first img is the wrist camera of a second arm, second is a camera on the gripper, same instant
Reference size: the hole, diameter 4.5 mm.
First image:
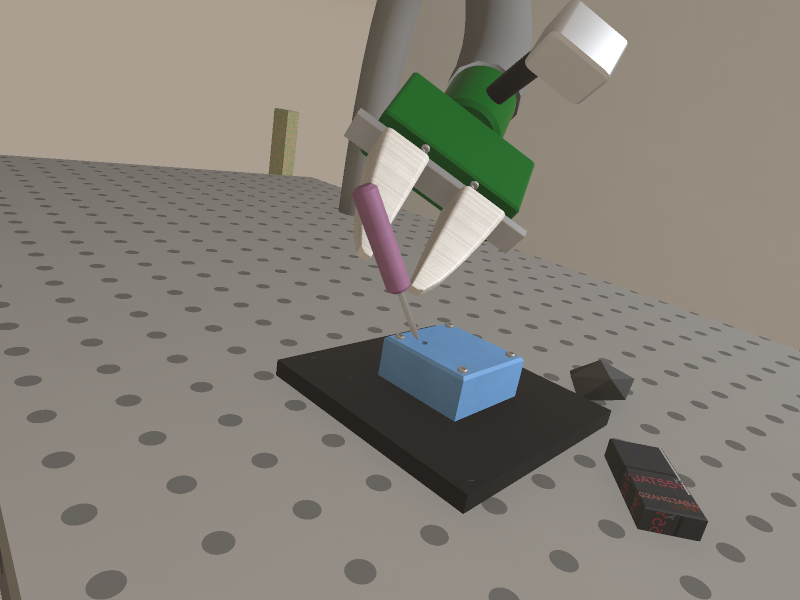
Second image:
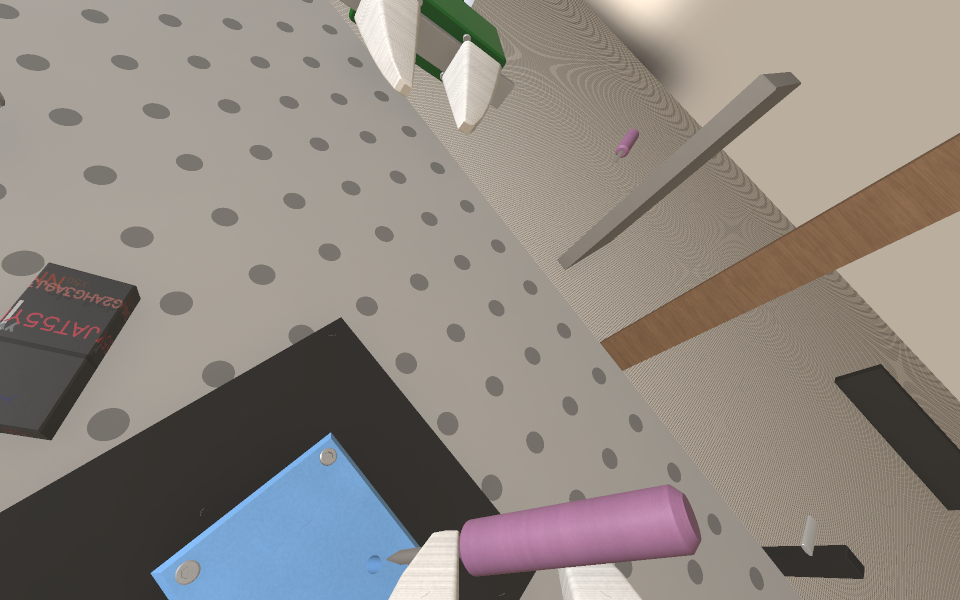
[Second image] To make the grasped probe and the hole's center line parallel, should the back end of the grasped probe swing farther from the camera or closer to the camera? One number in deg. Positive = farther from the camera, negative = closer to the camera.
-27.5
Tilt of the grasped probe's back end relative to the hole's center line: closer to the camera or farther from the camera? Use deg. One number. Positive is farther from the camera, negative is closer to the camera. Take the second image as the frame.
27.5
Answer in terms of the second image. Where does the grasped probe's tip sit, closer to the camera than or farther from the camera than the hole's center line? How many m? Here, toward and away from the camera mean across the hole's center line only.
Farther, 0.0032 m
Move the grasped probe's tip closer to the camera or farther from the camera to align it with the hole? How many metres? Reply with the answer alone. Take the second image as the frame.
Closer, 0.0032 m
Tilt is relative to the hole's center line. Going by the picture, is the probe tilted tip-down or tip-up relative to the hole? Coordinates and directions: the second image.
tip-down
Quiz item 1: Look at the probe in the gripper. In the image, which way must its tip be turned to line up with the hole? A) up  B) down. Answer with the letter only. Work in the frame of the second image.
A
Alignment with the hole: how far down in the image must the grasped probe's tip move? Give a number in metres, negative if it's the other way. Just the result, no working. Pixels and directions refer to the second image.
0.0014
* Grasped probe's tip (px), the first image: (417, 340)
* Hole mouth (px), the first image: (423, 342)
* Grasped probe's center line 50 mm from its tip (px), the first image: (385, 250)
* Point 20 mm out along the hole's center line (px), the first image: (430, 306)
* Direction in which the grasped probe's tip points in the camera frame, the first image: [0.31, 0.87, 0.37]
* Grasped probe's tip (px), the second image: (387, 559)
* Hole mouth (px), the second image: (374, 564)
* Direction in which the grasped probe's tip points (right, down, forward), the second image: [-0.80, 0.39, 0.45]
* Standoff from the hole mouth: 0.0014 m
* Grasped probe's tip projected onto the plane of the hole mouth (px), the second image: (385, 559)
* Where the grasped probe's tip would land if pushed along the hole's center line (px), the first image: (417, 342)
